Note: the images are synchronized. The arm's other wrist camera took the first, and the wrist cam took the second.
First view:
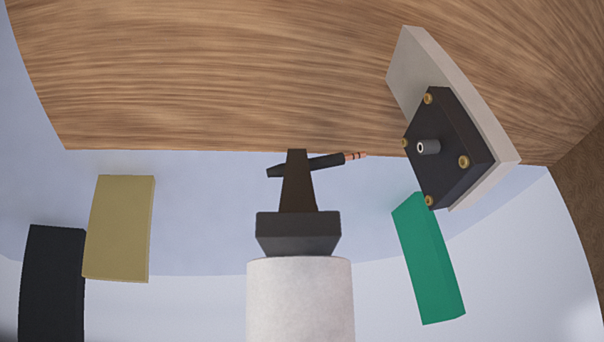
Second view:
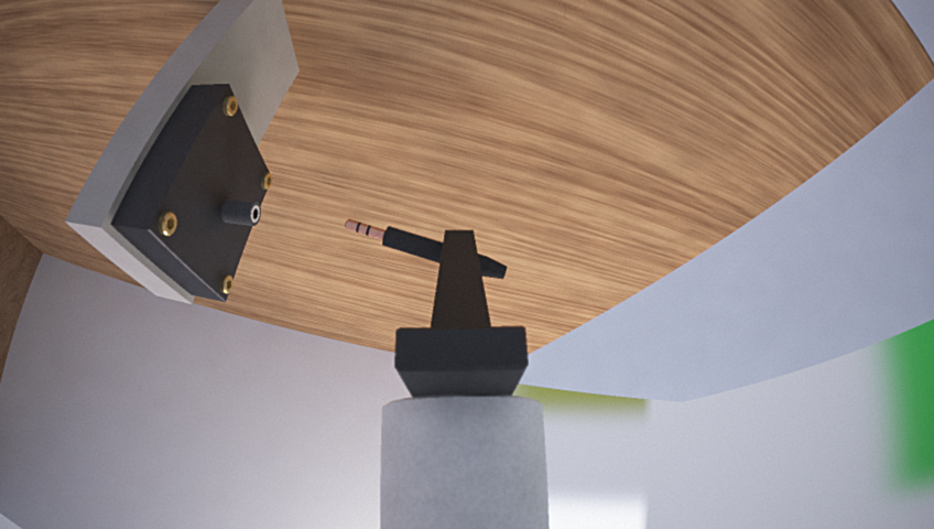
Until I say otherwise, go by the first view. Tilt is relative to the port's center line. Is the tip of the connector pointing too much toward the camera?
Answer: No

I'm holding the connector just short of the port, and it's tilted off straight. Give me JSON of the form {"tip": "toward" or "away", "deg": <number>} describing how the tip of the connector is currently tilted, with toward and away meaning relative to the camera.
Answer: {"tip": "away", "deg": 8}

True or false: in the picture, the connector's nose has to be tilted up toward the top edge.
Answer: False

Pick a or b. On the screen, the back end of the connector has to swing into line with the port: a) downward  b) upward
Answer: b

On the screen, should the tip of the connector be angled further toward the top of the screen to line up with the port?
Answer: No

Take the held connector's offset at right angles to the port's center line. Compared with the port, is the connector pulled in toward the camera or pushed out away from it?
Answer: Pushed out

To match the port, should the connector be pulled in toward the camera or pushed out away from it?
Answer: Pulled in

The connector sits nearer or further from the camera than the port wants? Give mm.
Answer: Further, 1 mm.

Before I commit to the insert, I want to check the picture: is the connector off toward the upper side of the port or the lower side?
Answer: It's off toward the lower side in the picture.
